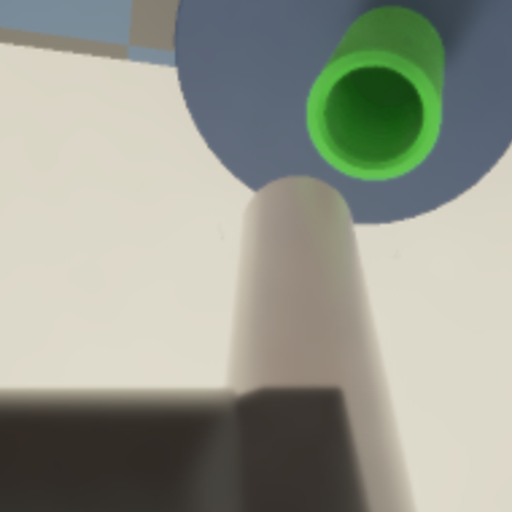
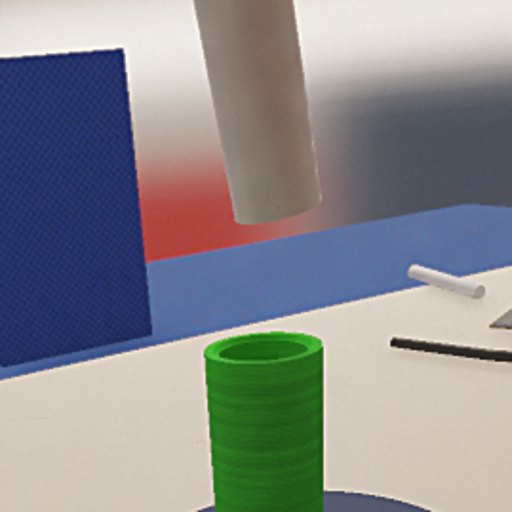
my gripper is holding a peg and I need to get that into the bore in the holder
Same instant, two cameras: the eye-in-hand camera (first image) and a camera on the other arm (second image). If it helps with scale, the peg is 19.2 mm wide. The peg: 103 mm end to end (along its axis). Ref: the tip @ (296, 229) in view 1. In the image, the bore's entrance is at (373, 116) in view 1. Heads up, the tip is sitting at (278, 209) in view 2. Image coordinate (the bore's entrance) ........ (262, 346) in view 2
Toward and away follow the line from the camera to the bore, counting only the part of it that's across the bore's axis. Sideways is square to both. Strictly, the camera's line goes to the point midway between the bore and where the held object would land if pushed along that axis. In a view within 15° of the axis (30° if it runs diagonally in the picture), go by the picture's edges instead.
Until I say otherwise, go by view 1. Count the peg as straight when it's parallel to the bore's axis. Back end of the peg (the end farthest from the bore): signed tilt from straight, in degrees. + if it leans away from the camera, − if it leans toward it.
-5°

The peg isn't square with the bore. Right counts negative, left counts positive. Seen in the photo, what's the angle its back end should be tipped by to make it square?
9°

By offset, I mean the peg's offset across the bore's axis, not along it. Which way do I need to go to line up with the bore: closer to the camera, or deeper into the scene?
Closer to the camera.

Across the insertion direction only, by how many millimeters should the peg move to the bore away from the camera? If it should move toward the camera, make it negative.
-16.6 mm
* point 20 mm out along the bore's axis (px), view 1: (364, 145)
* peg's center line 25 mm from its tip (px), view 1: (300, 286)
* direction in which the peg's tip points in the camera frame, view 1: [-0.17, -0.19, 0.97]
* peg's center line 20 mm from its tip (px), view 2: (261, 110)
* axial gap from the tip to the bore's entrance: 25.6 mm
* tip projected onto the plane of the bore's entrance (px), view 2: (281, 326)
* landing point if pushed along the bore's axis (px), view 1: (317, 182)

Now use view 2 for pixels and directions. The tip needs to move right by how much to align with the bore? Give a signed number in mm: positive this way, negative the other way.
-4.3

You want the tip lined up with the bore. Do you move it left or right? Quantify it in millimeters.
left, 4.3 mm

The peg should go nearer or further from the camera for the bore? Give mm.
Nearer, 17.1 mm.

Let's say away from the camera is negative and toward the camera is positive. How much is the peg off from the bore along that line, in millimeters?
-17.1 mm

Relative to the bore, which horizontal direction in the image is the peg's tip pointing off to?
Right

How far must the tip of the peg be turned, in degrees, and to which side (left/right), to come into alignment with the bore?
8 degrees, left
